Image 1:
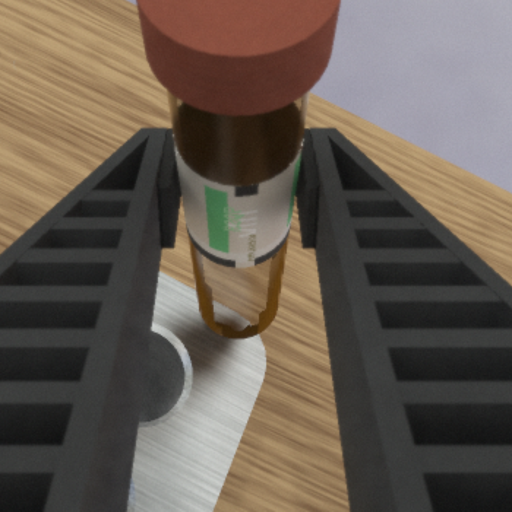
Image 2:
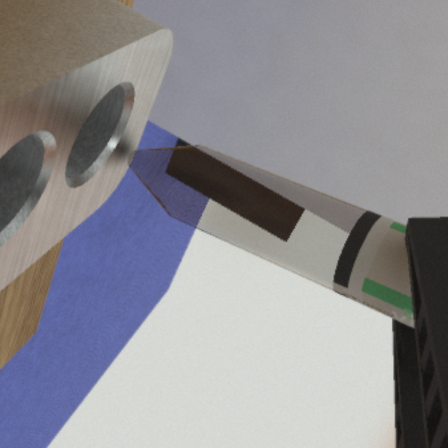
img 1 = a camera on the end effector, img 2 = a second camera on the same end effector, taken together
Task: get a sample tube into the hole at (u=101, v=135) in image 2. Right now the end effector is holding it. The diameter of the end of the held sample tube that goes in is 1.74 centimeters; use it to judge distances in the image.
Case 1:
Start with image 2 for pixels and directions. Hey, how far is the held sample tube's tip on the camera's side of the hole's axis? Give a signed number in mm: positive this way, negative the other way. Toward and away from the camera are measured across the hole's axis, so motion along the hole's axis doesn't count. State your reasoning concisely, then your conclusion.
Image 2: tip at (133, 158), hole at (101, 135)
Image 1: tip at (238, 321), hole at (140, 371)
Let g be the gap along the axis, d the offset away from image 2's camera, and s the offset downward in image 2
s ≈ 0.9 mm
In image 2 it looks 9.0 mm out along the axis: 0.95 g + 0.31 d = 9.0
In image 1 it looks 21.3 mm out along the axis: 0.37 g + 0.83 d - 0.42 s = 21.3
Solving: g = 1.1 mm, d = 25.6 mm
Answer: -25.6

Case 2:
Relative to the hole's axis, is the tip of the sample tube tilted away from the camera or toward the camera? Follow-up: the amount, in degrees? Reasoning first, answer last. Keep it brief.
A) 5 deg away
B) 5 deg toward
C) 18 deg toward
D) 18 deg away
If it were straight, the sample tube would be seen about 75° from end-on
It's seen about 57° from end-on
Its tail end leans 75 - 57 = 18° toward the camera, so its tip points away from the camera
Answer: D

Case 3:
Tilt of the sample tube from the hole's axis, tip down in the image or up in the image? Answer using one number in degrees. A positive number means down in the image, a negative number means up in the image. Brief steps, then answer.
Tip at (133, 158)
50 mm back along its center line: (328, 241)
If it were straight, that would be at (323, 267)
The difference has a component of 24.0 px up in the image
At about 4.72 px/mm, that's 24.0 / 4.72 = 5.1 mm
Its tail end leans asin(5.1 / 50) = 6° that way, so its tip points down in the image
Answer: 6

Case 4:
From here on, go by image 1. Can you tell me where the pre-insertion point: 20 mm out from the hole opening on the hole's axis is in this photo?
(162, 337)

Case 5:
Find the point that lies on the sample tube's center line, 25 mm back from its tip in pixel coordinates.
(238, 283)

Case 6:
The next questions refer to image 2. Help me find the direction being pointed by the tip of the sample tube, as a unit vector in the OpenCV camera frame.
[-0.84, -0.35, 0.41]

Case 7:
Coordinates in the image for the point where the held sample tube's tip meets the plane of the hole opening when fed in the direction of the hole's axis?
(130, 156)

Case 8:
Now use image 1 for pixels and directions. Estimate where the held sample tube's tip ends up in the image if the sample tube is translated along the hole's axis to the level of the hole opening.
(237, 323)

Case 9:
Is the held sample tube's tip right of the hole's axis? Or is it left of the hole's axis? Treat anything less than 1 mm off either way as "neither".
Right

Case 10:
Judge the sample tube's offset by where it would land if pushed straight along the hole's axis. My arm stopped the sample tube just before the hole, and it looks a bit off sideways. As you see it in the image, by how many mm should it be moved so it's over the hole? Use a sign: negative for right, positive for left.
+21.9 mm

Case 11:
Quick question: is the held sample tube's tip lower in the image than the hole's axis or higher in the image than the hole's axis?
Higher

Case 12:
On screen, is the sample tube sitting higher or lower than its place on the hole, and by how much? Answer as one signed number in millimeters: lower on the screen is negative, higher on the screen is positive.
+13.9 mm

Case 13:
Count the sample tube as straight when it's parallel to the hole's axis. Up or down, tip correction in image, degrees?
Down 5°
